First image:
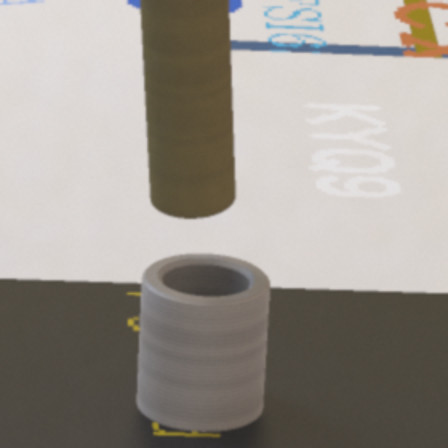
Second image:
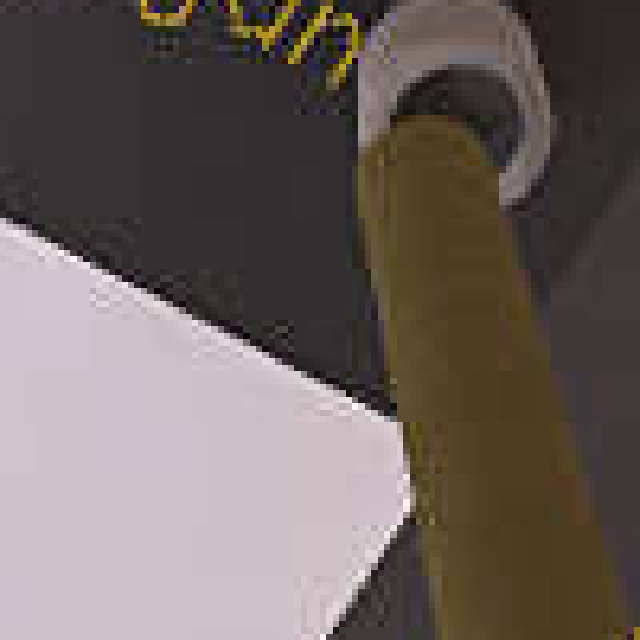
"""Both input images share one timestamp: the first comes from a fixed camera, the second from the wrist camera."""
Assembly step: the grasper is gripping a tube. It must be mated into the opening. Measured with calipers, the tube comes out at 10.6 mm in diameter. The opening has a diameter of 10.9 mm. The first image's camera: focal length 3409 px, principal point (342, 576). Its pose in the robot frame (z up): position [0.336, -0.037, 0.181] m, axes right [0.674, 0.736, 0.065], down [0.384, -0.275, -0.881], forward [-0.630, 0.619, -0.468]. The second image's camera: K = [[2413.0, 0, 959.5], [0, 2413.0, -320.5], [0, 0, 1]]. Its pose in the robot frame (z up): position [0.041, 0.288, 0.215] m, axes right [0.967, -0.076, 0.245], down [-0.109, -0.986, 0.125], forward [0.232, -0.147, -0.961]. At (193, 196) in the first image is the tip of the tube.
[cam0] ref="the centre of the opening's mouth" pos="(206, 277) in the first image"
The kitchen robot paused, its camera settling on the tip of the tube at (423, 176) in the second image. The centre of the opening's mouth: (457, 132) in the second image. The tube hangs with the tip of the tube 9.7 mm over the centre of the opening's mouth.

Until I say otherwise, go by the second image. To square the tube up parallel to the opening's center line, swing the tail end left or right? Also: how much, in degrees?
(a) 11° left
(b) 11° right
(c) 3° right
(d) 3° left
d
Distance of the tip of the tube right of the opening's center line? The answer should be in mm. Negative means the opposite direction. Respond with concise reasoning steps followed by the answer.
Tip at (423, 176), opening at (457, 132)
Gap along the axis ≈ 9.7 mm
Pushed straight in, it lands at (420, 139)
Its miss has a component of 37.6 px left
Scale that way ≈ 12.26 px/mm
Offset = 37.6 / 12.26 = 3.1 mm
=> -3.1
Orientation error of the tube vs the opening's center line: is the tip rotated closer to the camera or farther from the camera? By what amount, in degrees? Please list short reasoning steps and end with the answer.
If it were straight, the tube would be seen about 19° from end-on
It's seen about 28° from end-on
Its tail end leans 28 - 19 = 9° farther from the camera, so its tip points closer to the camera
=> closer, 9°
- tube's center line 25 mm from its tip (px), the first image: (185, 14)
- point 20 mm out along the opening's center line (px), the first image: (213, 125)
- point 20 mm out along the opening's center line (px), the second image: (469, 212)
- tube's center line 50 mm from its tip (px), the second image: (514, 553)
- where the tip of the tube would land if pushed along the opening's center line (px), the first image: (189, 269)
